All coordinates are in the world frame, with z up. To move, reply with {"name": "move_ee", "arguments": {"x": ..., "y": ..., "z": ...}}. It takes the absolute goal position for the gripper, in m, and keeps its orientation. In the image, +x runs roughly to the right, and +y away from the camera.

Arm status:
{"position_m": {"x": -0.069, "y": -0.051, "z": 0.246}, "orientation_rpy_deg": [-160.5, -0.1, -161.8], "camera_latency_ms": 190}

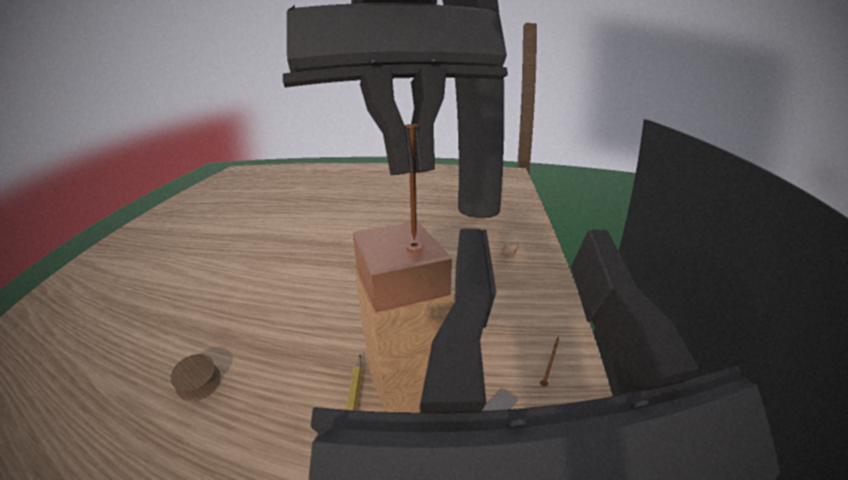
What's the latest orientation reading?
[-160.5, -0.1, -161.8]

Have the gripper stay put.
{"name": "move_ee", "arguments": {"x": -0.069, "y": -0.051, "z": 0.246}}
